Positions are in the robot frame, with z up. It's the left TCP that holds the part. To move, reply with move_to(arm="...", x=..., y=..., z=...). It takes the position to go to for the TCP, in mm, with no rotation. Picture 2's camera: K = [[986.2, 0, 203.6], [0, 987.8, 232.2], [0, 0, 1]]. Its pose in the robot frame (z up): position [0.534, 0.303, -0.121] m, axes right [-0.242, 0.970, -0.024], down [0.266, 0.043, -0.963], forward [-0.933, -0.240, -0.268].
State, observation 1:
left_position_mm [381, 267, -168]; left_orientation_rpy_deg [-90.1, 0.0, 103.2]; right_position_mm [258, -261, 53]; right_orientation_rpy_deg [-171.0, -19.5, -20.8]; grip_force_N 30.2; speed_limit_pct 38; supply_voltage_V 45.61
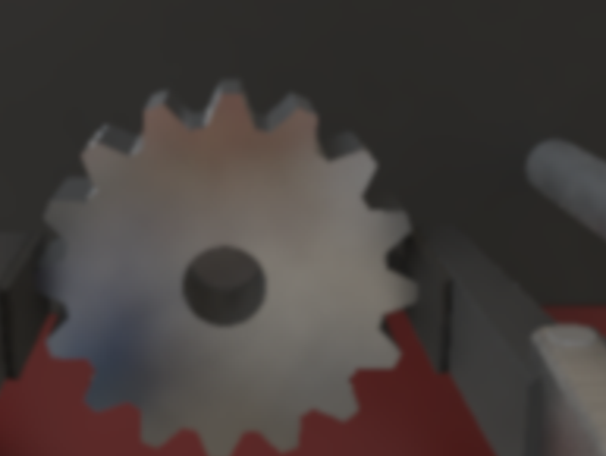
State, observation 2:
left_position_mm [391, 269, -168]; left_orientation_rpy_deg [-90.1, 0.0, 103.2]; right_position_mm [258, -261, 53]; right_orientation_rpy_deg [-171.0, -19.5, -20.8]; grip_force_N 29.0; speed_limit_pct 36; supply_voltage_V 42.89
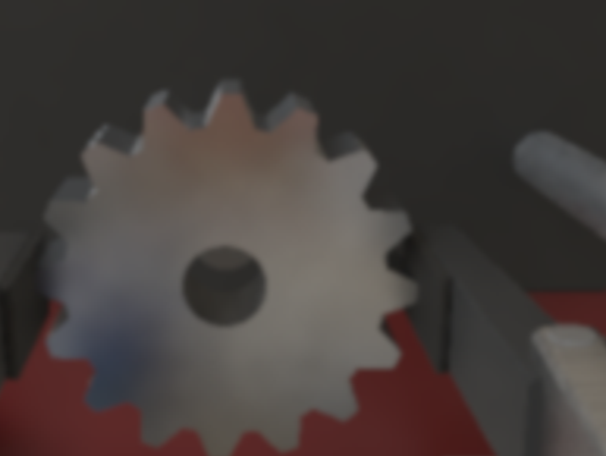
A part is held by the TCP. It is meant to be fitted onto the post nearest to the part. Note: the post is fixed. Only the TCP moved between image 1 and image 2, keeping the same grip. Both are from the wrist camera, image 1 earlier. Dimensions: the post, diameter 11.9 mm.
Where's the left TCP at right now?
[391, 269, -168]
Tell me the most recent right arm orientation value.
[-171.0, -19.5, -20.8]
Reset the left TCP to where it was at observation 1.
move_to(arm="left", x=381, y=267, z=-168)
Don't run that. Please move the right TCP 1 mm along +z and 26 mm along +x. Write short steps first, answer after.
Now at [258, -261, 53]
Move by [26, 0, 1]
x: 258 + 26 = 284
y: -261 + 0 = -261
z: 53 + 1 = 54
So: move_to(arm="right", x=284, y=-261, z=54)
